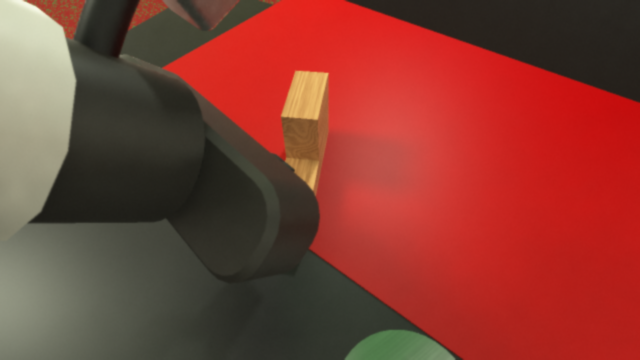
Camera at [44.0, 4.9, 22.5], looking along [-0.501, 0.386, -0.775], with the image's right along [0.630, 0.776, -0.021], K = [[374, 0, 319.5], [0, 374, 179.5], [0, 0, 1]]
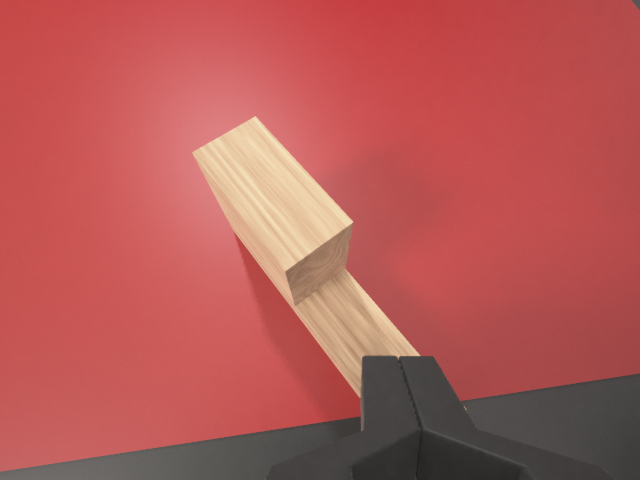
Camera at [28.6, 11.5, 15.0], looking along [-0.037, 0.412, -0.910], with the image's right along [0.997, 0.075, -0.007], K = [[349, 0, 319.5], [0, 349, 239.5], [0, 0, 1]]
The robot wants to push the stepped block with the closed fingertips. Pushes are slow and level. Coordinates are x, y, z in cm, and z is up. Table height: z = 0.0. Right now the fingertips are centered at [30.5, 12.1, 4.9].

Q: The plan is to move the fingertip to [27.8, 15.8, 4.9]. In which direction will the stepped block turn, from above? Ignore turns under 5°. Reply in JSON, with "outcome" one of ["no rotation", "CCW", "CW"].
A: {"outcome": "no rotation"}

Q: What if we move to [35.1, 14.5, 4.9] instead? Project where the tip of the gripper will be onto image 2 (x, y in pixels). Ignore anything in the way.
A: [553, 305]

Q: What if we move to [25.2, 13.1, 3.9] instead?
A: [218, 333]

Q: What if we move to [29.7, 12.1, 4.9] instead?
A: [367, 376]

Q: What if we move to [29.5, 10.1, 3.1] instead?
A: [349, 450]
